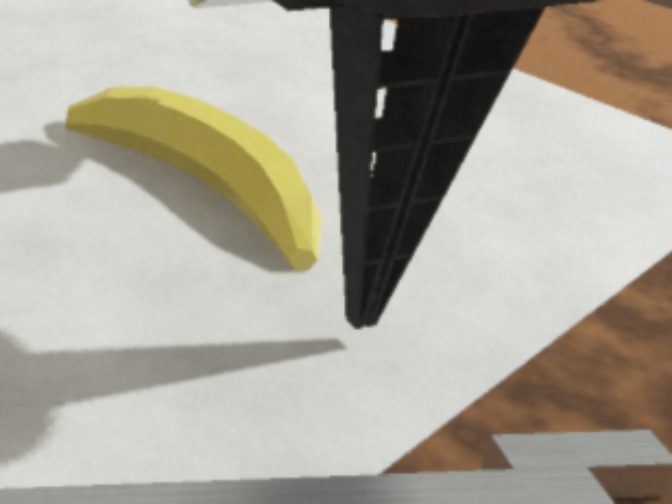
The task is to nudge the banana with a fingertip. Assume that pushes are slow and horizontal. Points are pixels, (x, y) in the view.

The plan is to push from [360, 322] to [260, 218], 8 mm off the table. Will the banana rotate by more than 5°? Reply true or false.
false
